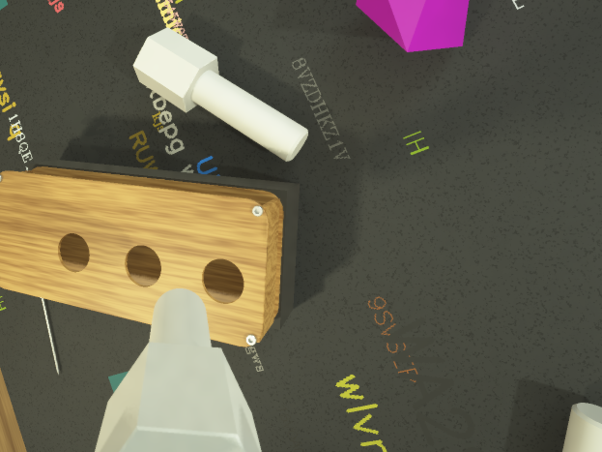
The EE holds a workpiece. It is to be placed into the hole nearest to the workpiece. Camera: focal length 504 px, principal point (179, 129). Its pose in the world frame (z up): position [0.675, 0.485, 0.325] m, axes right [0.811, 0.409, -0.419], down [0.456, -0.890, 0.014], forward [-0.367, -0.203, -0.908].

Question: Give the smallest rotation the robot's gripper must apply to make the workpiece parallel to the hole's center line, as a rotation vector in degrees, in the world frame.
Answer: [12, -22, 0]

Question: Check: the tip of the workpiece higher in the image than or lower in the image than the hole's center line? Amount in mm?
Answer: higher, 1 mm

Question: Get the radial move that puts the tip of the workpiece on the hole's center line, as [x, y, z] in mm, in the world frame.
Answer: [0.9, -0.8, 0.0]

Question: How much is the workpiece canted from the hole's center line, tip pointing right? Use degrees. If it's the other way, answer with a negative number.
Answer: -24.8

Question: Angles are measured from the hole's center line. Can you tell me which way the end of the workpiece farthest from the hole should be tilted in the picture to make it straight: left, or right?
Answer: Left
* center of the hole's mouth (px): (222, 281)
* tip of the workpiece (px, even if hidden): (179, 313)
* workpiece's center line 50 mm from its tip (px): (179, 367)
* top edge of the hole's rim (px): (222, 259)
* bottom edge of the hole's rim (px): (222, 303)
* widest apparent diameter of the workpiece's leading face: 45 px
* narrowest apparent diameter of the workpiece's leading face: 45 px
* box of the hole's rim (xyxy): [201, 258, 243, 303]
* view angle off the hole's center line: 26.3°
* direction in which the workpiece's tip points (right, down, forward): [0.00, 0.00, 1.00]
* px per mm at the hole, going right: 1.8
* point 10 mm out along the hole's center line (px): (215, 286)
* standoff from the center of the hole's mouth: 53 mm
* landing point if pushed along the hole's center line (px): (221, 279)
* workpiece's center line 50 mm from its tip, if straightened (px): (119, 363)
